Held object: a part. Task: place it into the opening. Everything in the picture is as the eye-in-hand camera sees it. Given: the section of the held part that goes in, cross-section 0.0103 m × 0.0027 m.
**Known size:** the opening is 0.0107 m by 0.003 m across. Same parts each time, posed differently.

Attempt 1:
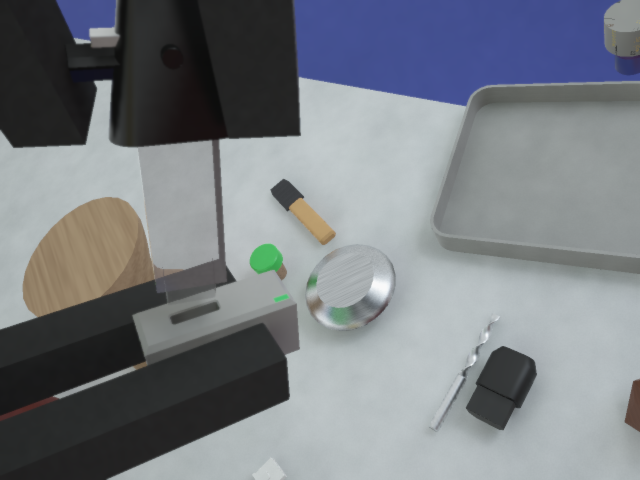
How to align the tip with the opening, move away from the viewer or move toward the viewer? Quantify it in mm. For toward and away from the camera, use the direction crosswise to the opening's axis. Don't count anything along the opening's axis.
0.0 mm
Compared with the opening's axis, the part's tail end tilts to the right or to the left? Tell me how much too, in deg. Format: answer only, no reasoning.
right, 5°
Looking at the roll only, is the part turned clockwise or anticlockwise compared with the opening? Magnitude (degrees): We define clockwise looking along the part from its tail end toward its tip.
clockwise, 7°

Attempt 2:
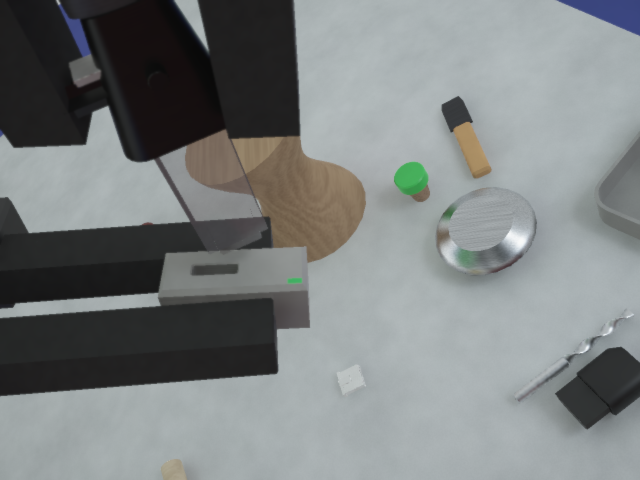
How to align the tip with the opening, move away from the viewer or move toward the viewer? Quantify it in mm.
toward, 3.1 mm
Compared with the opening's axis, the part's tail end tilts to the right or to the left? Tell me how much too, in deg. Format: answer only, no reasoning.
left, 10°
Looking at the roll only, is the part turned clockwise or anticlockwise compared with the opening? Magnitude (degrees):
anticlockwise, 20°

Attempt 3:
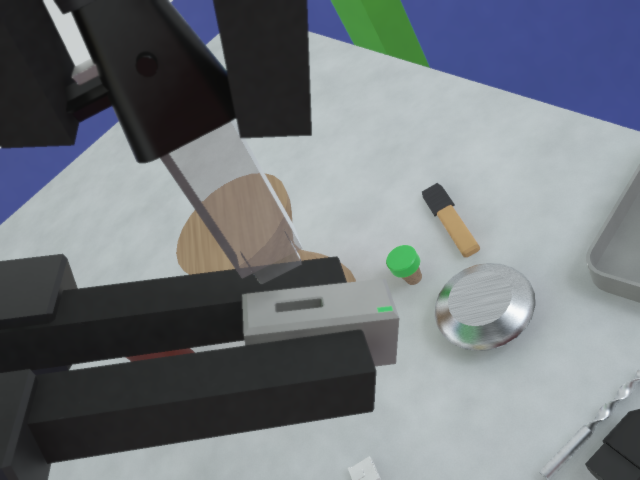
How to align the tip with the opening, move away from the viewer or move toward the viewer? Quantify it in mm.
toward, 2.5 mm
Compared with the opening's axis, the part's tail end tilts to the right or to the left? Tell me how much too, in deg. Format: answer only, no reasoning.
left, 21°
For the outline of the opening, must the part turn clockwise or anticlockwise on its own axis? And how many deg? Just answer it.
clockwise, 7°

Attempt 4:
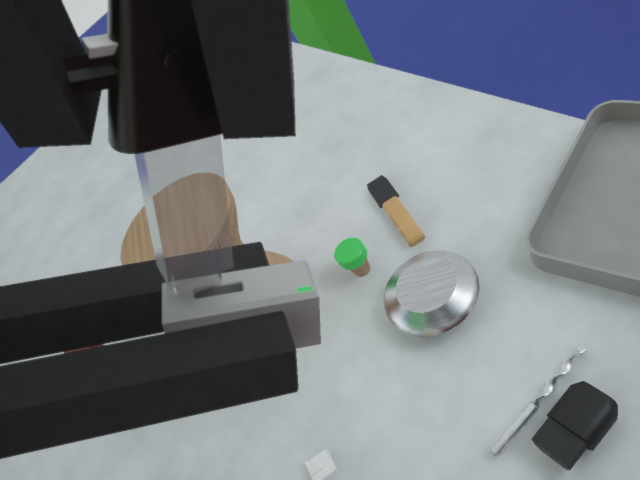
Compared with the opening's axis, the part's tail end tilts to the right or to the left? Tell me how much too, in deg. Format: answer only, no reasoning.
right, 2°
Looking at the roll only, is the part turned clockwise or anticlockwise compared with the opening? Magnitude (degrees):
anticlockwise, 17°

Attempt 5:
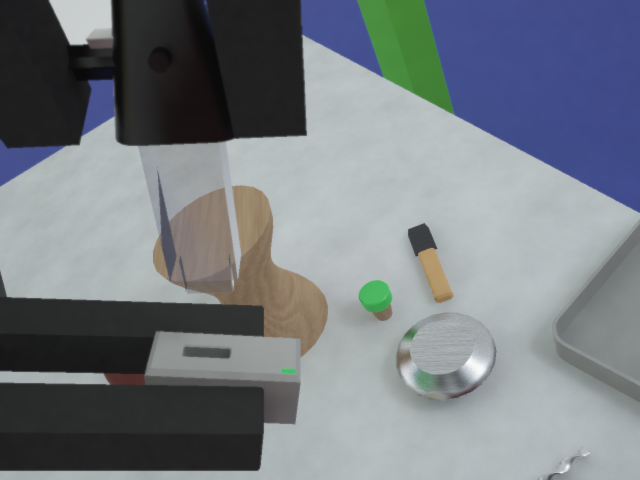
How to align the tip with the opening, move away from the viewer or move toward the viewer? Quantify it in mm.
toward, 4.8 mm
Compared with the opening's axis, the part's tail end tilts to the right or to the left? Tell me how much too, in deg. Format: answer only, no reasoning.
left, 8°
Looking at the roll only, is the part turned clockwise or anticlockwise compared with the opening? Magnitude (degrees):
0°
